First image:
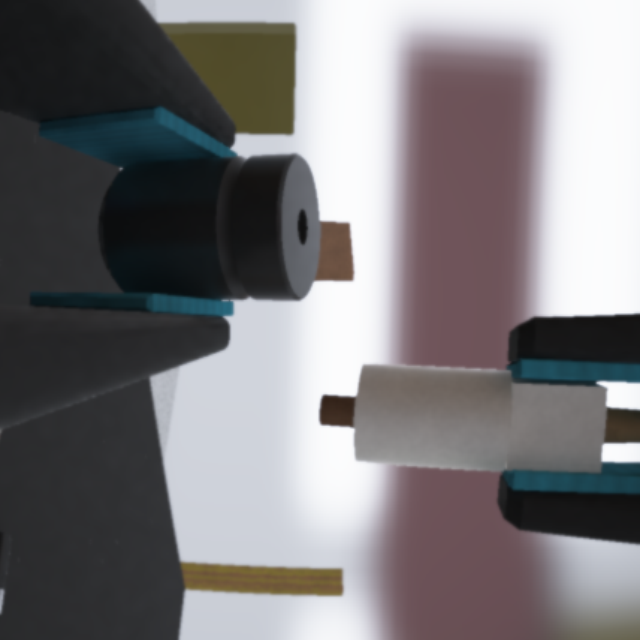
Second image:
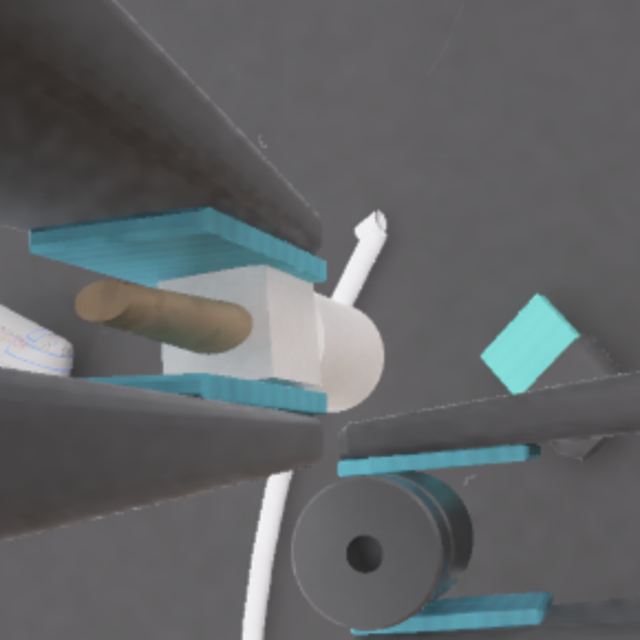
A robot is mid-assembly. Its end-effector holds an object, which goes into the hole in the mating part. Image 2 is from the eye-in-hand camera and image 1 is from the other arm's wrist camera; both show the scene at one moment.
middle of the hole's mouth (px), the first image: [302, 227]
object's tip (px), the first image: [321, 409]
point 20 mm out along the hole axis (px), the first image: [472, 225]
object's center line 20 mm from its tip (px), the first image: [493, 420]
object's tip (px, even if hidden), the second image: [347, 361]
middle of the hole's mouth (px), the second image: [364, 554]
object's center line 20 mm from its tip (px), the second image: [273, 342]
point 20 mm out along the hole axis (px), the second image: [310, 574]
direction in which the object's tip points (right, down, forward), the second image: [0.39, 0.05, 0.92]
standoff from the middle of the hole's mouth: 3 mm
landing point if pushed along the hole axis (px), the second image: [354, 363]
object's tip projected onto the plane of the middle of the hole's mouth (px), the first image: [296, 408]
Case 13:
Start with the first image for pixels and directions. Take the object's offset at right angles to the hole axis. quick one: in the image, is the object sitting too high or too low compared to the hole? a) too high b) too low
b
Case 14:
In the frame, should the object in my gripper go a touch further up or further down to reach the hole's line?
up
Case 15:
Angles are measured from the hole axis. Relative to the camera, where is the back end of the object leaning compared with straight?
Away from the camera
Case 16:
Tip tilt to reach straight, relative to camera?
4.2° away from the camera.
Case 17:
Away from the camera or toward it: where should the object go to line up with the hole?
Away from it
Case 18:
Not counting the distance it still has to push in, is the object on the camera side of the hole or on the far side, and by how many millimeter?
On the camera side, 1 mm.
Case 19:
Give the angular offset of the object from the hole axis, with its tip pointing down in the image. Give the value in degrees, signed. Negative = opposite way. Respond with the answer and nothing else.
-1.2
